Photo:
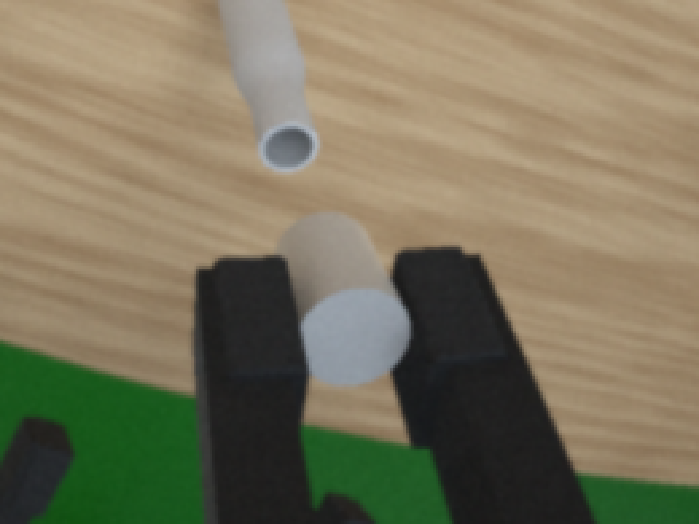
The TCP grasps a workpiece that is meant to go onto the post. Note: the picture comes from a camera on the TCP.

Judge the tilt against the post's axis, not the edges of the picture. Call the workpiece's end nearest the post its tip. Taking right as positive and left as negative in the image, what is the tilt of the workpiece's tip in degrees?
-3°
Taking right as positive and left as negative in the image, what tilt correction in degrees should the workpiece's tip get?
3°
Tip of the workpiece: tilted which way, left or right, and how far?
3° to the left
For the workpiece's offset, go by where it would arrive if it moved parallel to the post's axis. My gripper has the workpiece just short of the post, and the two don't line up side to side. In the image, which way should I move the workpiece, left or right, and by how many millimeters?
Left, 1 mm
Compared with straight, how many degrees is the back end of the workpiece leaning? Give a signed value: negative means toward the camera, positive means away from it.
-14°
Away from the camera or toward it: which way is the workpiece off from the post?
toward
